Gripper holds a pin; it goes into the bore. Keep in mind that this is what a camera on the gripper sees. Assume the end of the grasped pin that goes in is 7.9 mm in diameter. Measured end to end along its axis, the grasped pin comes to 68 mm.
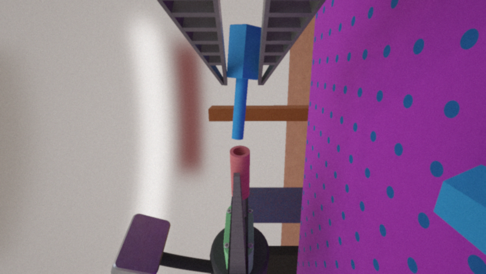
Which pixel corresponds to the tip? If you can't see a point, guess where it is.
[237, 138]
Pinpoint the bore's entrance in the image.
[239, 151]
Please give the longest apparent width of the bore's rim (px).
14
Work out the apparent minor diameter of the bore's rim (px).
8
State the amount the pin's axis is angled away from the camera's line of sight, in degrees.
75
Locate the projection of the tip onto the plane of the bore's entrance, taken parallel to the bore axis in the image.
[237, 146]
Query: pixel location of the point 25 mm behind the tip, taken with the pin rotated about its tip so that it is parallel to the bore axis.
[236, 104]
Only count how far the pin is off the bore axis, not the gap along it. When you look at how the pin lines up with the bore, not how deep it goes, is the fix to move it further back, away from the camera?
No
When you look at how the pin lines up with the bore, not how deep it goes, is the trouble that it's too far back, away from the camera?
Yes
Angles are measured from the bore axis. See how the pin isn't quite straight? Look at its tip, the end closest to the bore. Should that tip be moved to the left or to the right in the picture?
Right
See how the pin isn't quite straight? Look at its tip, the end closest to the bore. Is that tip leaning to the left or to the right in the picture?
Left
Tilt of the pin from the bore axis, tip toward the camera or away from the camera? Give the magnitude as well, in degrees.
18 degrees toward
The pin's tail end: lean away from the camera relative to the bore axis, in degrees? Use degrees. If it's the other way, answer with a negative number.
+18
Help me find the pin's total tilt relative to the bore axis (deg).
19
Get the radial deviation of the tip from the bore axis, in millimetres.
5.4
